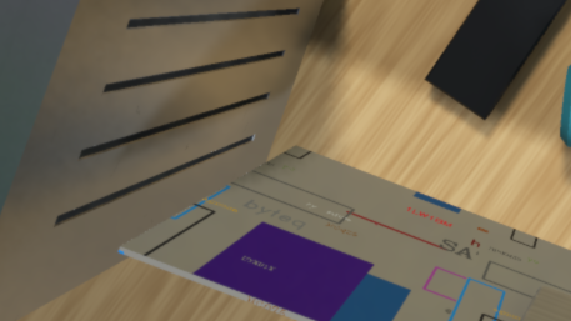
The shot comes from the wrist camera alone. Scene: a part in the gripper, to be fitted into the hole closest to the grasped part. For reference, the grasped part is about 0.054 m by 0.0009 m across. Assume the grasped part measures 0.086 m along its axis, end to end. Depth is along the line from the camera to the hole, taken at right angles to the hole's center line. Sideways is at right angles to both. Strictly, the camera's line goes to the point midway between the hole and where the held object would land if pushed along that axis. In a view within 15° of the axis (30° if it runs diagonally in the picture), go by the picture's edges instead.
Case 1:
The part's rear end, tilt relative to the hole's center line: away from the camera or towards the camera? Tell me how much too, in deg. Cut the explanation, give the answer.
1 deg away

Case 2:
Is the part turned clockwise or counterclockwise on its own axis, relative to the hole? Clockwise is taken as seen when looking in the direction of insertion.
counterclockwise

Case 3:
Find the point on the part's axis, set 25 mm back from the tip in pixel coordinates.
[351, 234]

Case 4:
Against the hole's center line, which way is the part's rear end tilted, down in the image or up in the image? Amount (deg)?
2 deg down

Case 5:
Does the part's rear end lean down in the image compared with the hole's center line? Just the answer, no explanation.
yes

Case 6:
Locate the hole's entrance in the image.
[176, 170]

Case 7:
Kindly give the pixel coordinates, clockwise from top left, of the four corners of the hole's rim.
[64, 214], [252, 136], [250, 141], [61, 222]

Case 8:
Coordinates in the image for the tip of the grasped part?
[225, 186]

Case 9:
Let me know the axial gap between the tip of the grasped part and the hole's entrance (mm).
9.5

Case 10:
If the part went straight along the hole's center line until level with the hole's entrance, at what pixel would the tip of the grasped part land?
[176, 170]
